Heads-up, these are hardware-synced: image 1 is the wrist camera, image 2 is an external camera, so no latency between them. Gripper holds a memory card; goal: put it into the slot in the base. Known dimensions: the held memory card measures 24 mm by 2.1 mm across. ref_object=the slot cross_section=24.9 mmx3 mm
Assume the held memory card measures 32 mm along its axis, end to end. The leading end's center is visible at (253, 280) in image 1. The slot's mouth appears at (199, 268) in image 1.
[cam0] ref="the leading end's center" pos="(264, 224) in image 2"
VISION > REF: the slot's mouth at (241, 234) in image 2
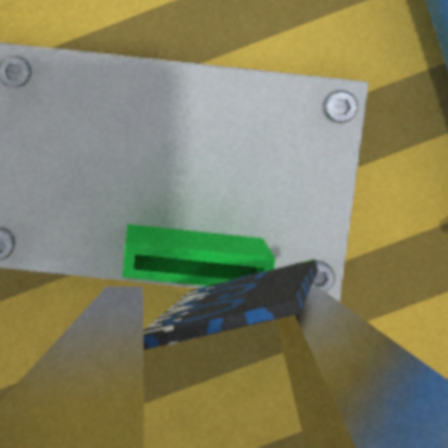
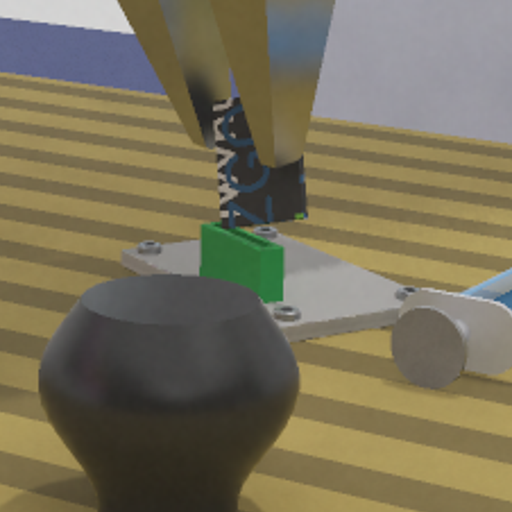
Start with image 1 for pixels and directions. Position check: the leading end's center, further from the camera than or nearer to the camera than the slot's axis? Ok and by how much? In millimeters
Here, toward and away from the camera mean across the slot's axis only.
3.7 mm further

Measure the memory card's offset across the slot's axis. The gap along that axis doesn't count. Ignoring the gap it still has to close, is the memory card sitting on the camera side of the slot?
No

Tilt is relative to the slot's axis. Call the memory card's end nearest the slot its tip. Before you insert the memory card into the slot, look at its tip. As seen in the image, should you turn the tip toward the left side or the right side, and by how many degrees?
The left side, 15 degrees

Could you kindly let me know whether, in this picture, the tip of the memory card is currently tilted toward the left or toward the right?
The tip is tilted toward the right.

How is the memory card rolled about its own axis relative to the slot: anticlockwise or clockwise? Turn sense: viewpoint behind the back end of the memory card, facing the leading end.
Anticlockwise

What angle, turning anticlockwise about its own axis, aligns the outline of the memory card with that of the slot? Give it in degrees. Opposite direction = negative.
-25

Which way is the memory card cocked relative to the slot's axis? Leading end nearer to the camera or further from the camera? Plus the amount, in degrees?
14° further

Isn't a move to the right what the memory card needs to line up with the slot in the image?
No

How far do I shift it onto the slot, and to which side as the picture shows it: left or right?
8.8 mm to the left

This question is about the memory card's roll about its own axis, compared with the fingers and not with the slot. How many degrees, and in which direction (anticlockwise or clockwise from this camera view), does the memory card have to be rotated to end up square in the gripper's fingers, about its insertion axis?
18°, clockwise

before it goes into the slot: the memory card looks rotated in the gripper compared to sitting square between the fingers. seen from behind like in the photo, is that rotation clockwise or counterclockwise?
counterclockwise
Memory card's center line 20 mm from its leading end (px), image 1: (231, 305)
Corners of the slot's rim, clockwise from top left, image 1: (134, 254), (264, 267), (263, 283), (133, 269)
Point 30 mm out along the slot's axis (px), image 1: (216, 336)
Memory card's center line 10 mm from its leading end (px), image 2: (261, 183)
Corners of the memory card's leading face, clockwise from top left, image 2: (221, 229), (303, 218), (308, 218), (226, 229)
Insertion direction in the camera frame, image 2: [-0.03, 0.98, 0.21]
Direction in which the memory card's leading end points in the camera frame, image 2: [0.07, 0.99, -0.13]
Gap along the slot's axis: 4.8 mm
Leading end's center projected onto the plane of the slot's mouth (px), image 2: (263, 243)
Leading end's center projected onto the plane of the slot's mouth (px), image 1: (248, 271)
